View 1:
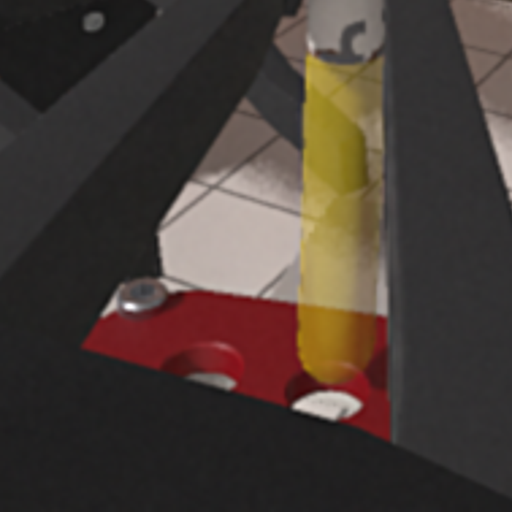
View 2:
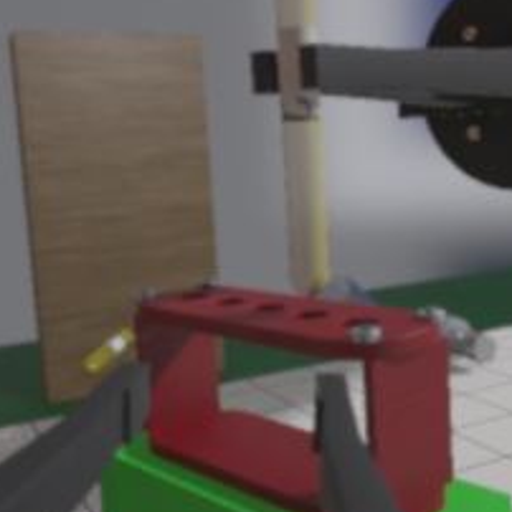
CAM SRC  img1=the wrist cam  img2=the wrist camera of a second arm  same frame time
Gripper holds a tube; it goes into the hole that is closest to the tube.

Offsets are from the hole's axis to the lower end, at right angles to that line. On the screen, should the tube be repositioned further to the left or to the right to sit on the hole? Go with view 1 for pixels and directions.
It should be repositioned further to the left.
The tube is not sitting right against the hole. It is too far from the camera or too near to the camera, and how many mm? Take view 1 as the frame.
Too near to the camera, by 2.5 mm.
